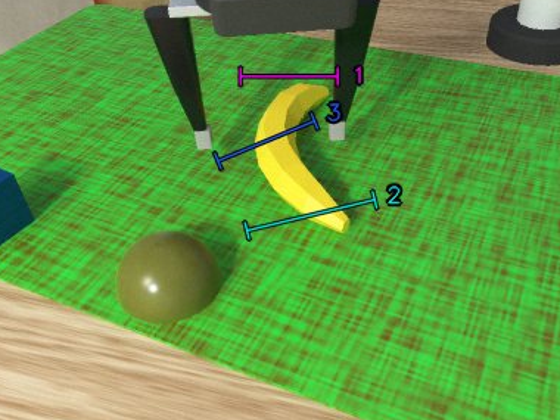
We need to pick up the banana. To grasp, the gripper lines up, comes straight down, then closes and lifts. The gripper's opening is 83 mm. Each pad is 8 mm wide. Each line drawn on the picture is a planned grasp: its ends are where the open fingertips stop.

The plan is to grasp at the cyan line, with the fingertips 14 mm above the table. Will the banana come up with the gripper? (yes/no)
no
